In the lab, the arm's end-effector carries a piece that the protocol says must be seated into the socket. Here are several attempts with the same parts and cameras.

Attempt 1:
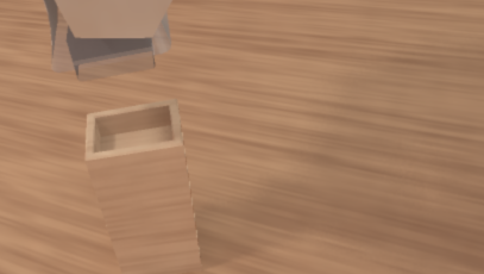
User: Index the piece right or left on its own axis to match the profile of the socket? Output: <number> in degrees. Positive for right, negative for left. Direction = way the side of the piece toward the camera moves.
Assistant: 0

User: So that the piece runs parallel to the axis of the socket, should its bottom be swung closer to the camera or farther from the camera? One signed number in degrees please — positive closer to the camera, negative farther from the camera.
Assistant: 0

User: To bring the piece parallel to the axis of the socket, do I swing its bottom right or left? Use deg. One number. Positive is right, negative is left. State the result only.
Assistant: 0

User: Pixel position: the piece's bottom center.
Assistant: [116, 61]

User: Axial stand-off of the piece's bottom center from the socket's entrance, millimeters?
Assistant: 16 mm

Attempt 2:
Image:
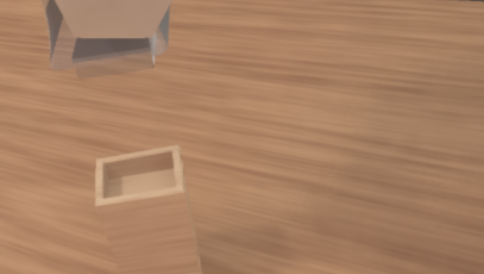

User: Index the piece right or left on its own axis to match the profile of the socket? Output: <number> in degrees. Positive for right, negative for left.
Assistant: 6

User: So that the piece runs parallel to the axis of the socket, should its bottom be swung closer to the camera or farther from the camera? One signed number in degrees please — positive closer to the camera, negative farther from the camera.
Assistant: 0

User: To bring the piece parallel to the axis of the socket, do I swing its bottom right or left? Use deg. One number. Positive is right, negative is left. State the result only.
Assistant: 0

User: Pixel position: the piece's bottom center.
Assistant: [118, 59]

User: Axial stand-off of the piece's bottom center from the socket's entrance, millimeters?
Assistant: 29 mm

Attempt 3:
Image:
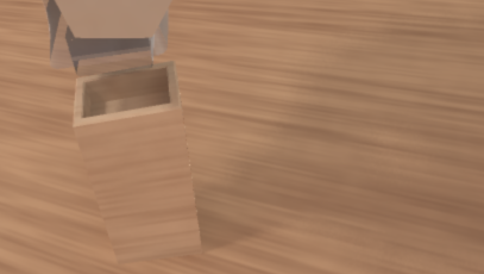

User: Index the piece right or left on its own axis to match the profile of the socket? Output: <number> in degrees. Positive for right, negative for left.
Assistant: 4

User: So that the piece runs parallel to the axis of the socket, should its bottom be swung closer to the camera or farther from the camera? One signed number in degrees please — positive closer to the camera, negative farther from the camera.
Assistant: 3

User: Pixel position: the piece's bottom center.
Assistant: [116, 56]

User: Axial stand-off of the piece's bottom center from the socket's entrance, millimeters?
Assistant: 4 mm

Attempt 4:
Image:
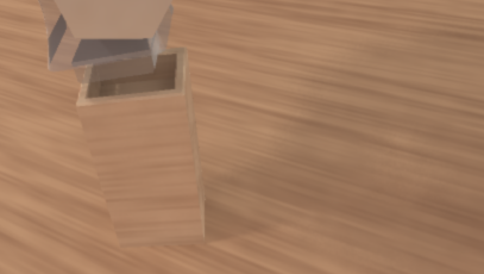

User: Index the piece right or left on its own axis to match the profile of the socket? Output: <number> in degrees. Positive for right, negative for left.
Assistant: 1

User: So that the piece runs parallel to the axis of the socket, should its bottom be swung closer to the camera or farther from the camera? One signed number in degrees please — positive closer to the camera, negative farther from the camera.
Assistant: -6

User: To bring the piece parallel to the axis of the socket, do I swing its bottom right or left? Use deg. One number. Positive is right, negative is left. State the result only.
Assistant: -2

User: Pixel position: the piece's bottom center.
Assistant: [120, 65]

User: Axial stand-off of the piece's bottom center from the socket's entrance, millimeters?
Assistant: 2 mm

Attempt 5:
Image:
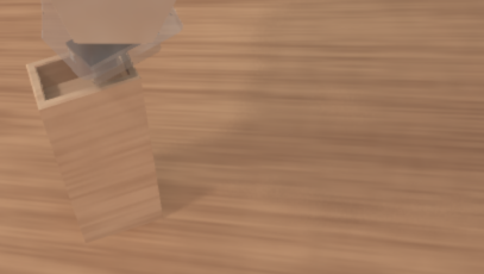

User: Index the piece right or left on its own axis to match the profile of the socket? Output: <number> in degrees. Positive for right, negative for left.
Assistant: -15

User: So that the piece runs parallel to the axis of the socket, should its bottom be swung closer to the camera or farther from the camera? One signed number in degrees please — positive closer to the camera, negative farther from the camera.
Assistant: 2

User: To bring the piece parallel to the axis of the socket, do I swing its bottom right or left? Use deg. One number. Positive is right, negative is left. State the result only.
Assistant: -2

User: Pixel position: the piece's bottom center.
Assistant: [116, 57]

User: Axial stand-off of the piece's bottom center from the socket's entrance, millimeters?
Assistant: 2 mm

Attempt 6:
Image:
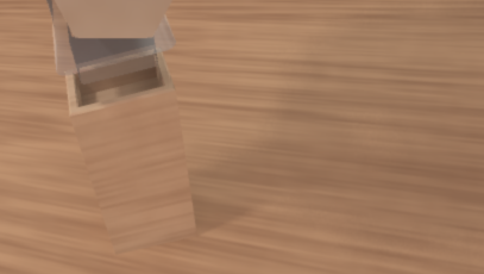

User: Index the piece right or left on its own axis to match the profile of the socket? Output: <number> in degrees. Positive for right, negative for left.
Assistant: 0

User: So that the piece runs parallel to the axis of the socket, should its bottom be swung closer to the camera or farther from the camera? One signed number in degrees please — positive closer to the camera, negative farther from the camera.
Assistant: 0

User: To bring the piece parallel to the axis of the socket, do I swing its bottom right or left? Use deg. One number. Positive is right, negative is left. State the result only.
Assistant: 0

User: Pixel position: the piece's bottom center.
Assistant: [116, 62]

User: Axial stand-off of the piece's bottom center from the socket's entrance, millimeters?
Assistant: 4 mm

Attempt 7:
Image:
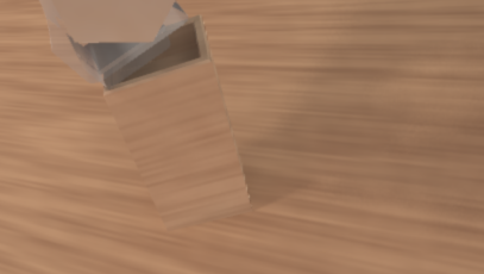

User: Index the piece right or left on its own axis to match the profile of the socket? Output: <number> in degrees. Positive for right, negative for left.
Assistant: -30

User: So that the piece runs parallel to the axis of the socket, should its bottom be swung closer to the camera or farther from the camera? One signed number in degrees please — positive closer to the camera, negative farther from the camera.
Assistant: 0

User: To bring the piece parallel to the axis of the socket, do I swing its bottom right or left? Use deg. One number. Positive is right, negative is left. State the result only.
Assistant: 0

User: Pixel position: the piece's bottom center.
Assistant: [127, 59]

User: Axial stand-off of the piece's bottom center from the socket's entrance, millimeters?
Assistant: 0 mm

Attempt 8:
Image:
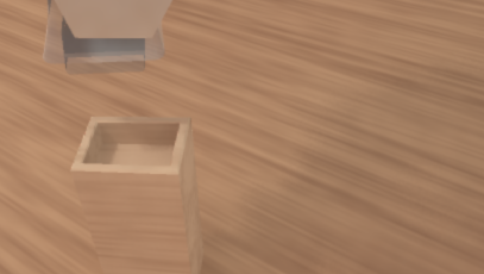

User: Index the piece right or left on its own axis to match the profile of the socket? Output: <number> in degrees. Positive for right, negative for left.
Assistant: -14

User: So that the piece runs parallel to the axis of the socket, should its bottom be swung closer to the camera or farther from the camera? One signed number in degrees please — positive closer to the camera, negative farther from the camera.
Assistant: 3

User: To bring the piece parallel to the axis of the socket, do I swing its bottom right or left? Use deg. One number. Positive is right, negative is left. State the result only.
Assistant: 7

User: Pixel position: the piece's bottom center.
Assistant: [105, 58]

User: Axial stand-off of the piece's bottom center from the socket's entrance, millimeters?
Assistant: 10 mm
